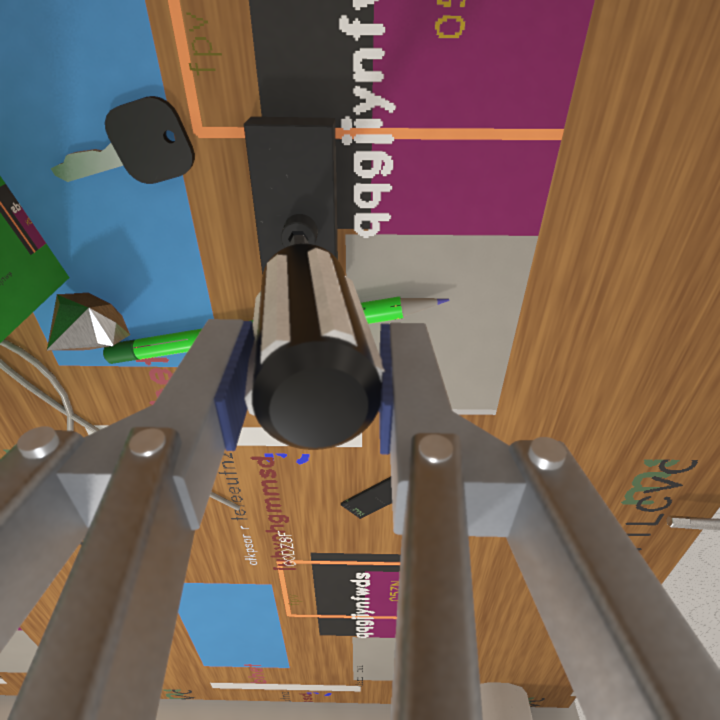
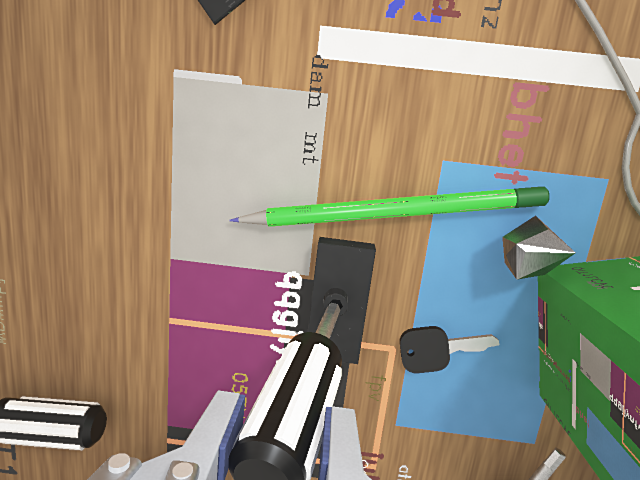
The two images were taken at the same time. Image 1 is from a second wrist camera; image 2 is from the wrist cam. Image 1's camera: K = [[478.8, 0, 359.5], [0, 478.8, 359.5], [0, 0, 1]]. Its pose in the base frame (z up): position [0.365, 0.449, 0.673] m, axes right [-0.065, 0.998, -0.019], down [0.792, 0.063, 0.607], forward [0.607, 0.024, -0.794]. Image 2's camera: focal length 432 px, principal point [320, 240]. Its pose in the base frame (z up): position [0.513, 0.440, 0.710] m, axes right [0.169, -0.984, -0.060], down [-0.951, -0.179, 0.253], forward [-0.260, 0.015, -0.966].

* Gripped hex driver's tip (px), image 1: [299, 243]
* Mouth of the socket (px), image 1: [298, 239]
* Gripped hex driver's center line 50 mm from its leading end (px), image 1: [306, 302]
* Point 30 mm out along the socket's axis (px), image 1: [285, 281]
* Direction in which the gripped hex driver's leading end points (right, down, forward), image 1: [-0.14, -0.50, 0.86]
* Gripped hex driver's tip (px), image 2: [333, 308]
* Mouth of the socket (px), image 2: [335, 305]
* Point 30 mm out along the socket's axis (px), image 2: [333, 335]
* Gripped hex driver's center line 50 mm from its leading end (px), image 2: [305, 376]
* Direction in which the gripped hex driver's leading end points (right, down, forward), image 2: [0.23, -0.35, 0.91]
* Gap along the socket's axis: 3.0 mm
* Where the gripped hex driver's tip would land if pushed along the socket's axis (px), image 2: [334, 305]
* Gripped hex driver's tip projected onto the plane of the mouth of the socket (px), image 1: [300, 239]
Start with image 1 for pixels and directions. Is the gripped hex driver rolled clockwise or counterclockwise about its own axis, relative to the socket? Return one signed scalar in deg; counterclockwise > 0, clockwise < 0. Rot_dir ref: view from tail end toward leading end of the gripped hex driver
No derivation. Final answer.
0
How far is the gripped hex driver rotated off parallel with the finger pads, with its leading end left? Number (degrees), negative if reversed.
9
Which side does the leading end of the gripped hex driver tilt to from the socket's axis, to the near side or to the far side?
Far side
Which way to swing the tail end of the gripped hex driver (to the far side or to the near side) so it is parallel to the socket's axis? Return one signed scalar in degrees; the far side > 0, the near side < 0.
10
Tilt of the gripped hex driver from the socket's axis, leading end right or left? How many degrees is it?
Left, 6°
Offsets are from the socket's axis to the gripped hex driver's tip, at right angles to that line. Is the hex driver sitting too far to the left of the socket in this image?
No
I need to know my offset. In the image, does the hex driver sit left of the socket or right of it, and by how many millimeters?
Right of it, 0.6 mm
